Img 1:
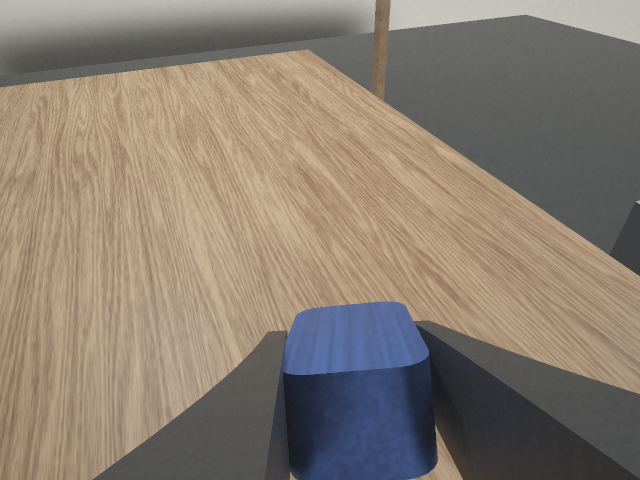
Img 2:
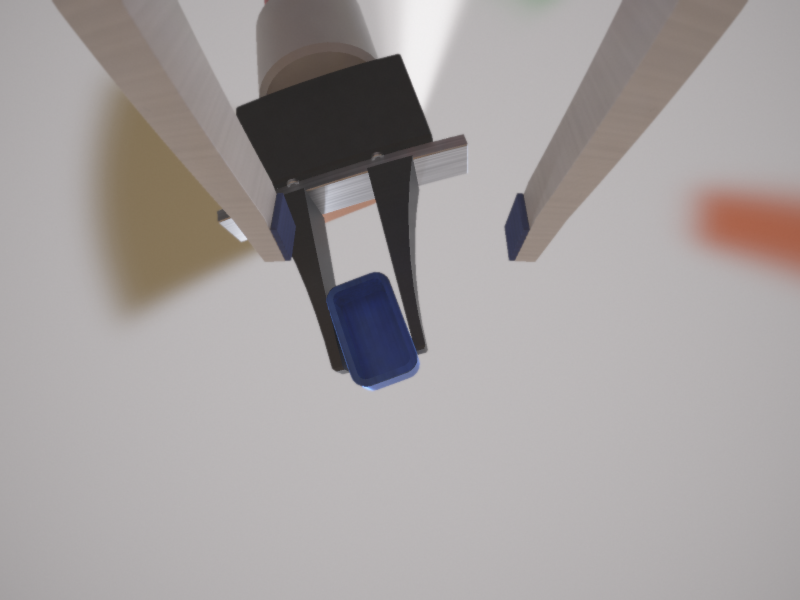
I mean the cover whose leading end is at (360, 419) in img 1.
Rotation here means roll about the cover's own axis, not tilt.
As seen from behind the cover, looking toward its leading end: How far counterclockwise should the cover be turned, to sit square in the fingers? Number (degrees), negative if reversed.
+6
